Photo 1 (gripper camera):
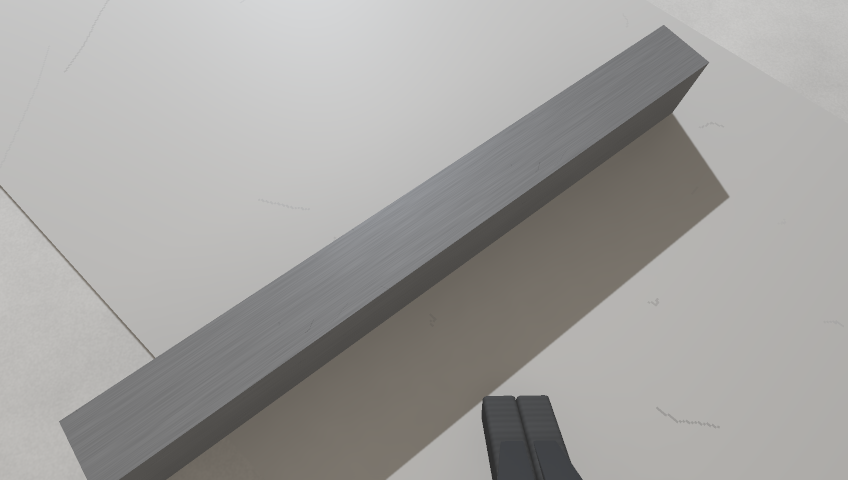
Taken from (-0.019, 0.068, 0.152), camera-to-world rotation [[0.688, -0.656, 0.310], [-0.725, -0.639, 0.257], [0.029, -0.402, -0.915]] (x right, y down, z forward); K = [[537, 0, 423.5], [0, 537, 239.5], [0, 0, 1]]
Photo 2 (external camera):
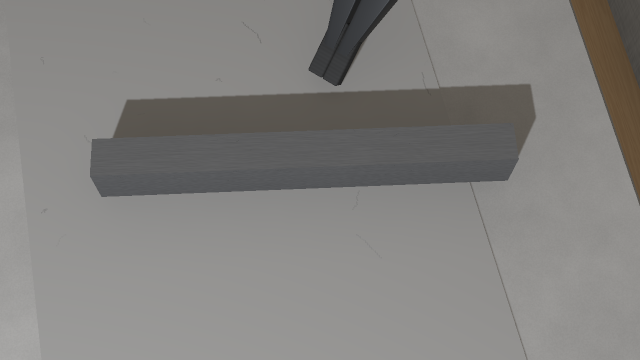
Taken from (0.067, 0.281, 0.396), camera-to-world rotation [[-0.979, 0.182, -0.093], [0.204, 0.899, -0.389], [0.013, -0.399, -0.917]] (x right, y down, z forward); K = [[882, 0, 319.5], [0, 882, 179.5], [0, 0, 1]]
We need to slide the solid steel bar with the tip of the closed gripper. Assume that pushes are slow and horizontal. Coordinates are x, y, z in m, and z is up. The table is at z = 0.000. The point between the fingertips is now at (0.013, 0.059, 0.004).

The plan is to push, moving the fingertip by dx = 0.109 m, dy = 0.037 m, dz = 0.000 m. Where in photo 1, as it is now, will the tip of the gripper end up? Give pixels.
(631, 93)

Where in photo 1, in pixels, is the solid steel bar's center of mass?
(435, 231)

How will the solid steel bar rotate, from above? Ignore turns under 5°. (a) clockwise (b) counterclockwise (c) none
b
